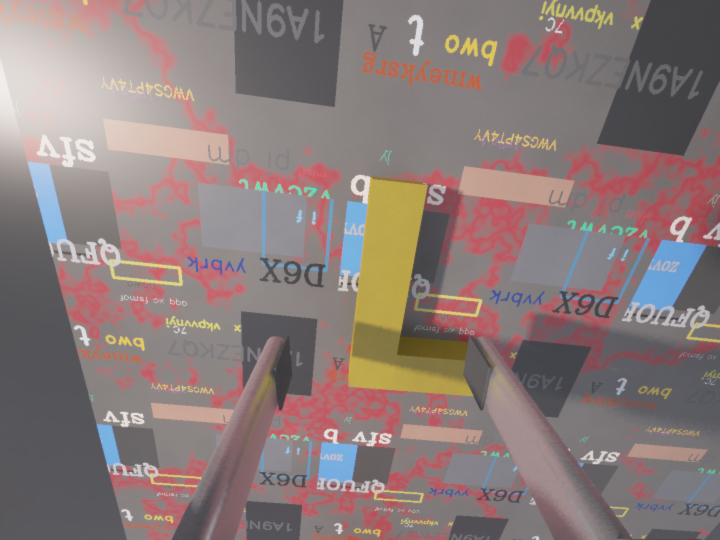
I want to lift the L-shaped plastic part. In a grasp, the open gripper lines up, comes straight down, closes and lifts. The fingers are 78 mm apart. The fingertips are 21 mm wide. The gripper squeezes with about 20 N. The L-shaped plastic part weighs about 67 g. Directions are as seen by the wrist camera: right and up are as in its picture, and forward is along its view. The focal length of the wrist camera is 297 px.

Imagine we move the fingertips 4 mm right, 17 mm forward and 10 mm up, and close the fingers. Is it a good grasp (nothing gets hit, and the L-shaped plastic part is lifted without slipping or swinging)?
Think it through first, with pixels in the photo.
Open fingertips: (307, 326) and (461, 326)
Their height above the table: 24 mm
Way in: clear.
Between the pads: nothing. They close 5 mm short of it.
Answer: No
